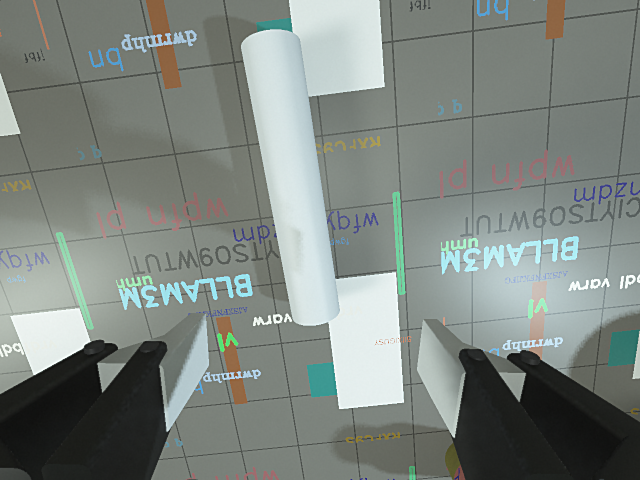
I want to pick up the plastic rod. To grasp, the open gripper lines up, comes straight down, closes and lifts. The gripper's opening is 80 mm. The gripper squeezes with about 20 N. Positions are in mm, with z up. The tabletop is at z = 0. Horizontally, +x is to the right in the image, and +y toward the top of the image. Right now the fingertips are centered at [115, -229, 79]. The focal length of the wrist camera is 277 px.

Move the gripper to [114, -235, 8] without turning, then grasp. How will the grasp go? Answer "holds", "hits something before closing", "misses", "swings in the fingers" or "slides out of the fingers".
holds

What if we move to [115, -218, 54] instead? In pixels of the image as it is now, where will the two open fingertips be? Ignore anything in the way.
[226, 286] and [402, 290]

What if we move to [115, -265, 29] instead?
[246, 345] and [384, 349]
